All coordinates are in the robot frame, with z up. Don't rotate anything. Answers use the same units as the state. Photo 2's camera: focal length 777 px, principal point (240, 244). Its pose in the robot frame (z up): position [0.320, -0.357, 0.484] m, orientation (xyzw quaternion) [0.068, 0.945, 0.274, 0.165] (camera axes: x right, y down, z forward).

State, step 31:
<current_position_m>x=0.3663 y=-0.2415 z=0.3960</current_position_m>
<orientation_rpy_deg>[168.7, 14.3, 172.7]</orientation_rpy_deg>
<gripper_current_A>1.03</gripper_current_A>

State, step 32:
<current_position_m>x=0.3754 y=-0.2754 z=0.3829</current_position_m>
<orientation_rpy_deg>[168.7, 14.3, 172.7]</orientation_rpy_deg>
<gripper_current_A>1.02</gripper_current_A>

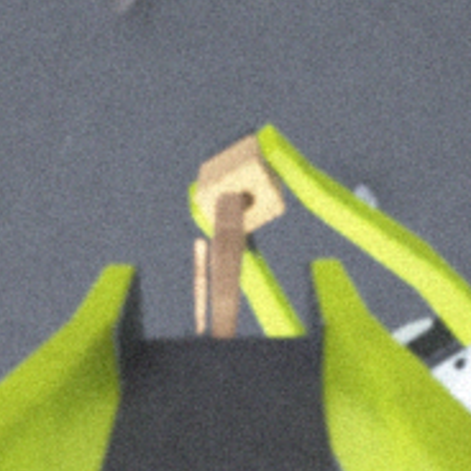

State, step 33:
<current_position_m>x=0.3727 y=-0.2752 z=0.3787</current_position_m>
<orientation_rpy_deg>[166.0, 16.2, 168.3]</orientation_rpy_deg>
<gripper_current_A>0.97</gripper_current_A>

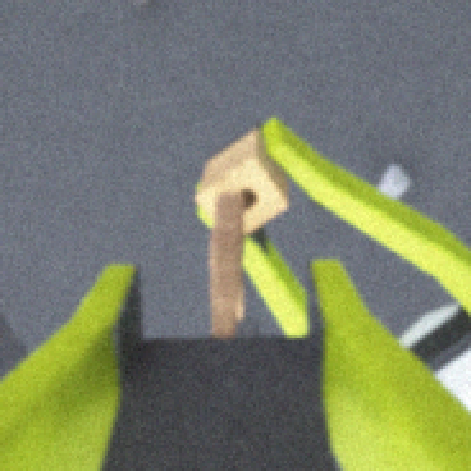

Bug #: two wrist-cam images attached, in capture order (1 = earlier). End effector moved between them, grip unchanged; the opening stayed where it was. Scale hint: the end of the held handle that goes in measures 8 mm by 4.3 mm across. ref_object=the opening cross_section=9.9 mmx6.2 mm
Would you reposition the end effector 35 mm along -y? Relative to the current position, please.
x=0.0000 y=-0.0350 z=0.0000
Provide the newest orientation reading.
[166.0, 16.2, 168.3]
